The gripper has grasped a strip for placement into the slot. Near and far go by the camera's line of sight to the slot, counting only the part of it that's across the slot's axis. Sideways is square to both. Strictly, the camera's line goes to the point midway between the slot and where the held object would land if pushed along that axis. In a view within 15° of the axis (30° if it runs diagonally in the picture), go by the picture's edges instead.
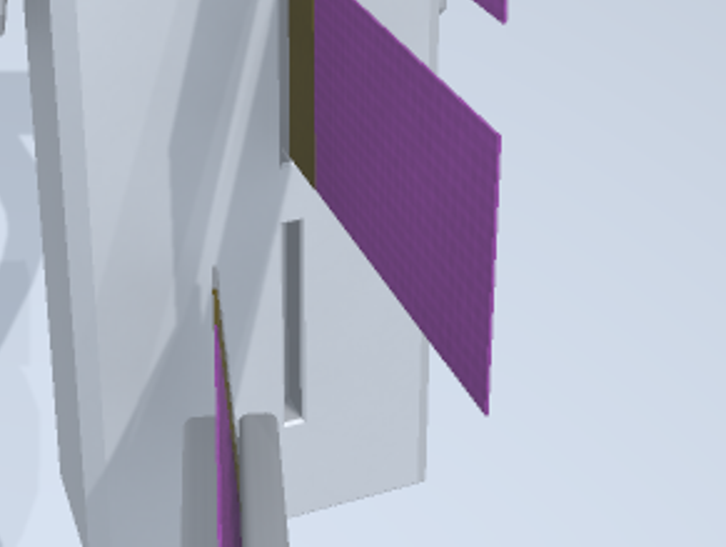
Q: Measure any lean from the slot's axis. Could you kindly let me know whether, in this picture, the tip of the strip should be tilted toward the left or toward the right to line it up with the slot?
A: The tip should be tilted toward the left.

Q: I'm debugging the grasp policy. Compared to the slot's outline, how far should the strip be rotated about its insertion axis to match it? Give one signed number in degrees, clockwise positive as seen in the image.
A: 3.9°

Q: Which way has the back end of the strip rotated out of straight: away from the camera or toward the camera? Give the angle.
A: Toward the camera, 12.1°

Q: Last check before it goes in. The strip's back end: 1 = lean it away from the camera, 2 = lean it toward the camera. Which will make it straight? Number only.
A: 1

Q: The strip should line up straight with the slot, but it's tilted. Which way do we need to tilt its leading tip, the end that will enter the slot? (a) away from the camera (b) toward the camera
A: b

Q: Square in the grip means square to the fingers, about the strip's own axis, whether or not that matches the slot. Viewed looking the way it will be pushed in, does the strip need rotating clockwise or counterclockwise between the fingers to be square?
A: clockwise

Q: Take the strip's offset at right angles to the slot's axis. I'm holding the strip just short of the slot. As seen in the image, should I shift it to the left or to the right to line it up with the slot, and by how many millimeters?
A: To the right, 7.0 mm

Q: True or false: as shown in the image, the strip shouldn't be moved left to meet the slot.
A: True

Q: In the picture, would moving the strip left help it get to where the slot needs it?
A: No
